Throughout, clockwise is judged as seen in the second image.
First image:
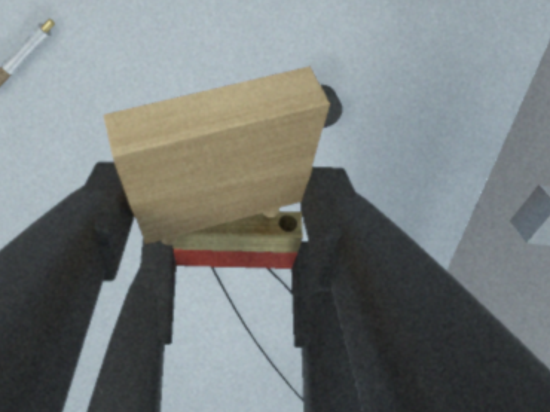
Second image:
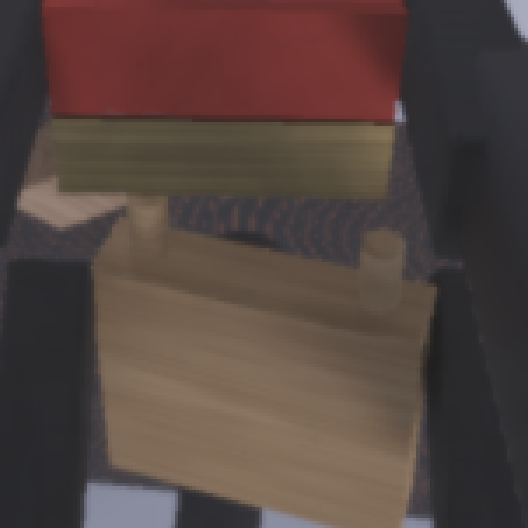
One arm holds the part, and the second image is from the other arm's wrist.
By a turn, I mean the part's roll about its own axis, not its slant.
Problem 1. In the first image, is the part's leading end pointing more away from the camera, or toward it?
Away
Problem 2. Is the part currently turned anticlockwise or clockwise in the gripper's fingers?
Clockwise
